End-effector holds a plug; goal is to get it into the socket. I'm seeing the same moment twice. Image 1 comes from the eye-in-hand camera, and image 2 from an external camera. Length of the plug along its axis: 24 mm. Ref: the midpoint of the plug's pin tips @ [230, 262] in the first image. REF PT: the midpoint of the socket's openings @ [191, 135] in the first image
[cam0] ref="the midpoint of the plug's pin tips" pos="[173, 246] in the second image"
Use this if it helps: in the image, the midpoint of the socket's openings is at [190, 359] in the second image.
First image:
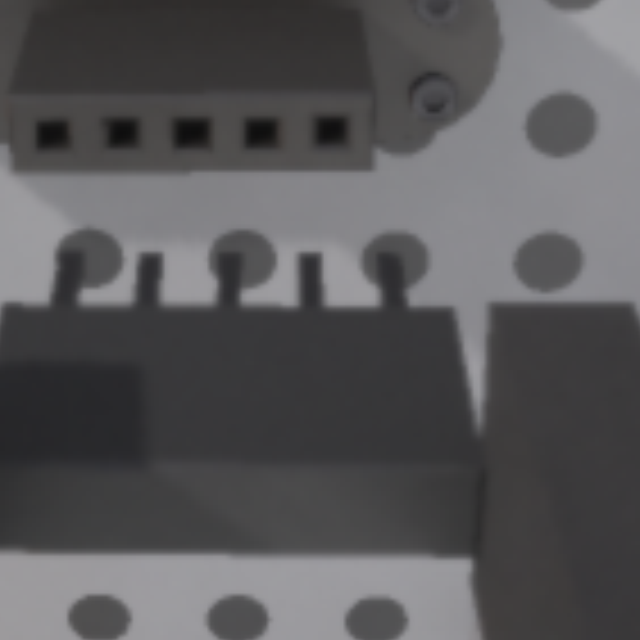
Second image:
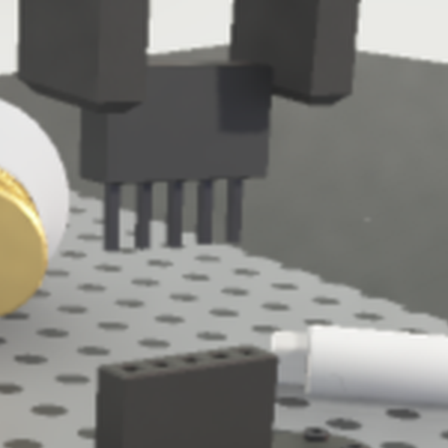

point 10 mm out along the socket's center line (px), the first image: [188, 201]
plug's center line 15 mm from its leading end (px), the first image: [226, 408]
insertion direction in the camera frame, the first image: [0.00, -0.37, 0.93]
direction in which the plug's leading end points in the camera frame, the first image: [0.02, -0.41, 0.91]
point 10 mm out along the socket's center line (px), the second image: [194, 287]
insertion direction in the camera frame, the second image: [-0.09, 0.91, 0.41]
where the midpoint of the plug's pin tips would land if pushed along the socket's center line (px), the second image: [167, 358]
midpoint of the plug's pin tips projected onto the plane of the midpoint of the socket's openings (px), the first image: [230, 154]

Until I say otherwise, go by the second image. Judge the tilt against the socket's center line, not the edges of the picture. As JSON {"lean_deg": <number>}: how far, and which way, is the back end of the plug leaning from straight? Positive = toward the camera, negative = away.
{"lean_deg": -2}

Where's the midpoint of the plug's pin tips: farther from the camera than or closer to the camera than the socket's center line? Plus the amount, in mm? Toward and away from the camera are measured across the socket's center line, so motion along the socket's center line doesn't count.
0 mm

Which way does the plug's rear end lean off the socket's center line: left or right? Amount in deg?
1° left
